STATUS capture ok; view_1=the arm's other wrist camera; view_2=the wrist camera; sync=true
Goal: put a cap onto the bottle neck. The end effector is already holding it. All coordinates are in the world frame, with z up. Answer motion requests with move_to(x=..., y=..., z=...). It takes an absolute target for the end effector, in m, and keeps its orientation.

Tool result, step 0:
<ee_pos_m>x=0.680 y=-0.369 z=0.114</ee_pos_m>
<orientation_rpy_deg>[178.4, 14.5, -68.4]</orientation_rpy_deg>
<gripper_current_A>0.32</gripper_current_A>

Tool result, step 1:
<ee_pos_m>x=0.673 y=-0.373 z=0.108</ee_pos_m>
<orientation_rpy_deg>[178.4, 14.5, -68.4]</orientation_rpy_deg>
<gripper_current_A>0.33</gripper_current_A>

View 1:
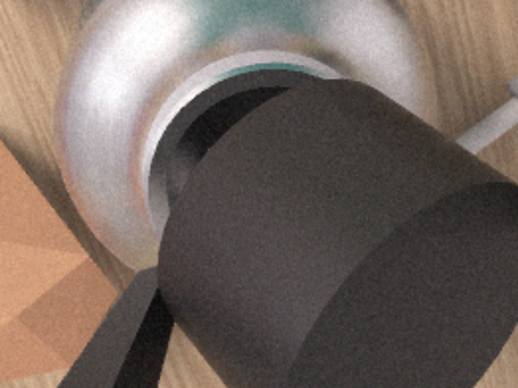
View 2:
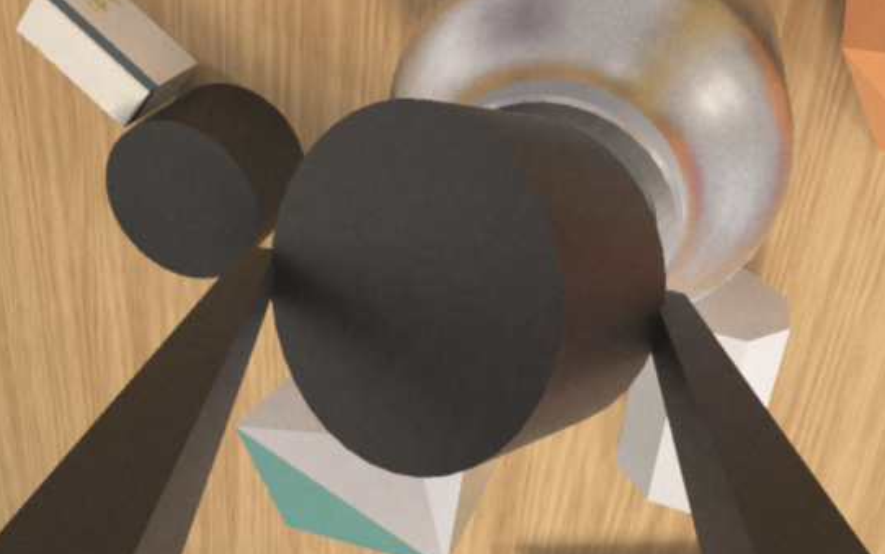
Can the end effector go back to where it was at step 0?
move_to(x=0.680, y=-0.369, z=0.114)
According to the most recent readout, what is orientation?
[178.4, 14.5, -68.4]
